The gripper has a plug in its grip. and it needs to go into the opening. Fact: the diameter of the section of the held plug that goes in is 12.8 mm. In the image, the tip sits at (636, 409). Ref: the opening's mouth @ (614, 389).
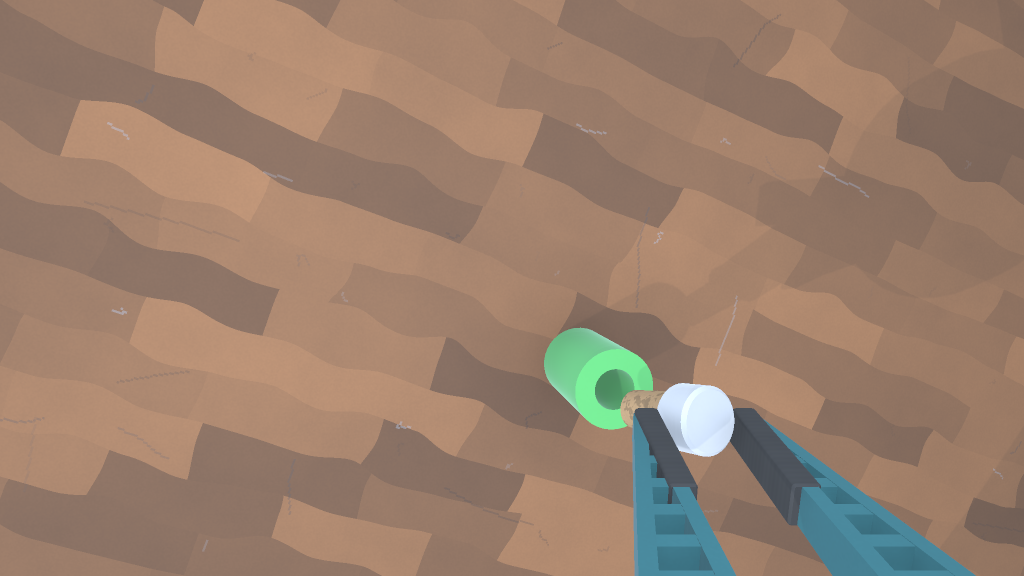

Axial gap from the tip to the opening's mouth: 11 mm
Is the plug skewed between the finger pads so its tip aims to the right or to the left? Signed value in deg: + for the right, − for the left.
-26
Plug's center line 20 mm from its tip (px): (681, 416)
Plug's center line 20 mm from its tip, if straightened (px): (665, 431)
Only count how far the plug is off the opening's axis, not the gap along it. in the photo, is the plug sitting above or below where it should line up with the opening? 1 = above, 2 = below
2
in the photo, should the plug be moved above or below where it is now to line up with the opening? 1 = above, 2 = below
1
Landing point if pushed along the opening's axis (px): (622, 398)
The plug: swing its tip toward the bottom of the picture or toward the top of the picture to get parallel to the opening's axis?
Up
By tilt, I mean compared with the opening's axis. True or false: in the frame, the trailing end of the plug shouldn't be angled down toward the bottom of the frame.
False
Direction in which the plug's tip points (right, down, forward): [-0.44, 0.07, 0.90]
